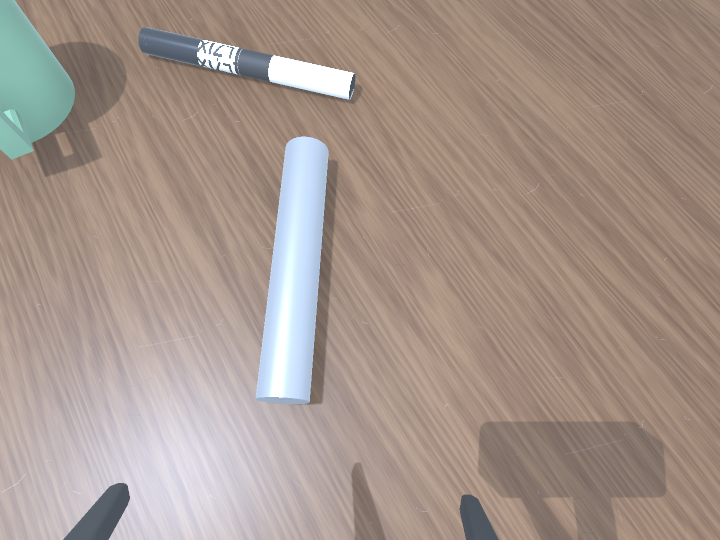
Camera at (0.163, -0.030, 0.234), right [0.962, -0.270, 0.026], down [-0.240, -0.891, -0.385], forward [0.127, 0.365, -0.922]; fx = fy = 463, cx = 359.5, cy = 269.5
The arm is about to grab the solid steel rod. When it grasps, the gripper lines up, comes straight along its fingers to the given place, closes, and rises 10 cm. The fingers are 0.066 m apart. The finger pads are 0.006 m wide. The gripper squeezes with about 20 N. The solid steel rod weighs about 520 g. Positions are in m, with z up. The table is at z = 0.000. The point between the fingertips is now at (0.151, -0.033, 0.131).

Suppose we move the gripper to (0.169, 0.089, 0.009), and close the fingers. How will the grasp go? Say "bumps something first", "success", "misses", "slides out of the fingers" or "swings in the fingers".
success
